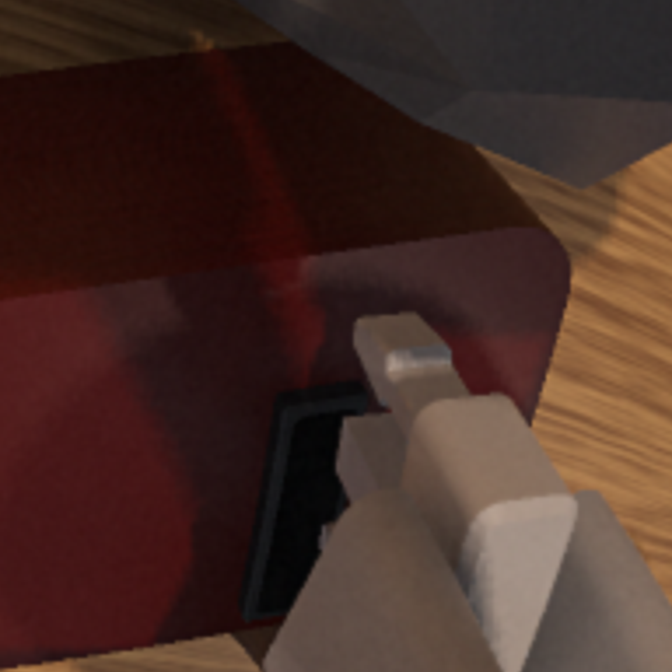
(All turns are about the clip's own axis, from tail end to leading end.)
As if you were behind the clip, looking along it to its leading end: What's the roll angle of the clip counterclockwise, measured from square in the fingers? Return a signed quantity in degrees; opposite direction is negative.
13
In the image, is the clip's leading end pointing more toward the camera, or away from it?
away
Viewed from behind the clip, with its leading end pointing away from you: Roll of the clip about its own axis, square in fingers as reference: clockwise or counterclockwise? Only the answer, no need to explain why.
counterclockwise
